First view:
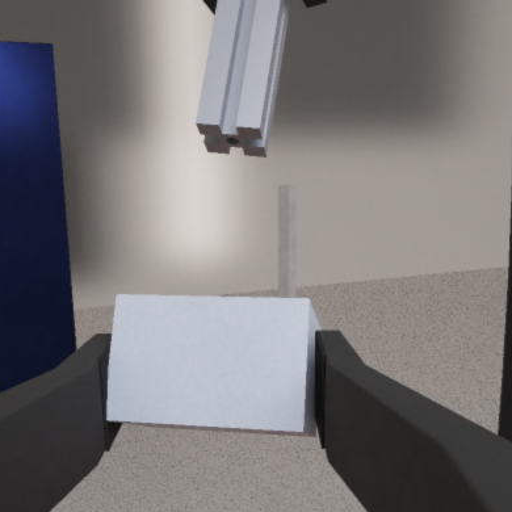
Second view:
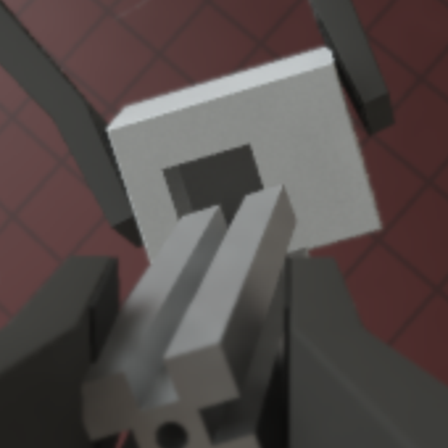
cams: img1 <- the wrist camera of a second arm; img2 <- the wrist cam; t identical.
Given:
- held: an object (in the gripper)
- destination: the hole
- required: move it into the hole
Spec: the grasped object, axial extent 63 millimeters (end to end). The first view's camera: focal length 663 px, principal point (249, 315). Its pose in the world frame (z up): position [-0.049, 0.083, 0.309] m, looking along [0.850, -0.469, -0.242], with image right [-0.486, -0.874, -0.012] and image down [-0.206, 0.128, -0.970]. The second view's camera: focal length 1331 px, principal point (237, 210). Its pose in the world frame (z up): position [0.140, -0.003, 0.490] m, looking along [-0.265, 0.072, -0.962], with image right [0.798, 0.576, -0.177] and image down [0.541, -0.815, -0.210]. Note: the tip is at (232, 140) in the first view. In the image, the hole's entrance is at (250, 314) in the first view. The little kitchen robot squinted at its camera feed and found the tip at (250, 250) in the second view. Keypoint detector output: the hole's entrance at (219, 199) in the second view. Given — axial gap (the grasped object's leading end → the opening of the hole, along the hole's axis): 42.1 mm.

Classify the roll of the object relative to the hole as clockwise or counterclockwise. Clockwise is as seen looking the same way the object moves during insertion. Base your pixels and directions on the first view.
Counterclockwise
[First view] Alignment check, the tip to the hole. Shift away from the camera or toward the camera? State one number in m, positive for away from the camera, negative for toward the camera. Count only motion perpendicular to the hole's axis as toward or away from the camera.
-0.0016
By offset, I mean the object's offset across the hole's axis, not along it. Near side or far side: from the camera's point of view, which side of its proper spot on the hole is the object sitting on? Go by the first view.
Far side
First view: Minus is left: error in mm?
-7.0 mm
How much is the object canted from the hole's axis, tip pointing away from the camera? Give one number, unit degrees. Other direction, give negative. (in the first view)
1
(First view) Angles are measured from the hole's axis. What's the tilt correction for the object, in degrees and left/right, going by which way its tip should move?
5° right
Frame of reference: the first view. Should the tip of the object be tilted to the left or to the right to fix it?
The tip should be tilted to the right.
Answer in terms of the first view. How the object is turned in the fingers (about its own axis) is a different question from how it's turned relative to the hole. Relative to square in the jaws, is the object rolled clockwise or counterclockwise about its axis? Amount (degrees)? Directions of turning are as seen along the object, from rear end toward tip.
Counterclockwise, 20 degrees
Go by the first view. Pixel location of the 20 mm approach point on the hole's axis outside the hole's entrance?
(256, 229)
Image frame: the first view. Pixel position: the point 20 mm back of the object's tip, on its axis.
(245, 65)
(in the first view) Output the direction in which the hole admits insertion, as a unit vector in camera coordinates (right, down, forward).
[-0.06, 0.98, -0.20]
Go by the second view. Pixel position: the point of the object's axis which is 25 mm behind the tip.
(226, 307)
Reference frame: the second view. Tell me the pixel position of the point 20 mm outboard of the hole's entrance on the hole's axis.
(211, 227)
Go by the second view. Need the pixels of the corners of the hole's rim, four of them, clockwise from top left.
(161, 169), (250, 143), (276, 229), (189, 254)
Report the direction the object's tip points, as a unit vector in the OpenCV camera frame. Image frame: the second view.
[0.13, -0.25, 0.96]
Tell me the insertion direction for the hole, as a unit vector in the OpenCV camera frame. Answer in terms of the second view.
[0.05, -0.22, 0.97]
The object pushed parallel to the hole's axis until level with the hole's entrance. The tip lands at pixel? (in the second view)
(259, 188)
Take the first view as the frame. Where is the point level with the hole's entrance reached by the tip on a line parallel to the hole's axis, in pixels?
(219, 313)
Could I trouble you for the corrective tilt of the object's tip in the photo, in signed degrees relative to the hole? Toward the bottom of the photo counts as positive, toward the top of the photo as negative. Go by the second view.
+2°
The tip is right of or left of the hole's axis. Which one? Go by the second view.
Right
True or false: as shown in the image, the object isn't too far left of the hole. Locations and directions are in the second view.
True
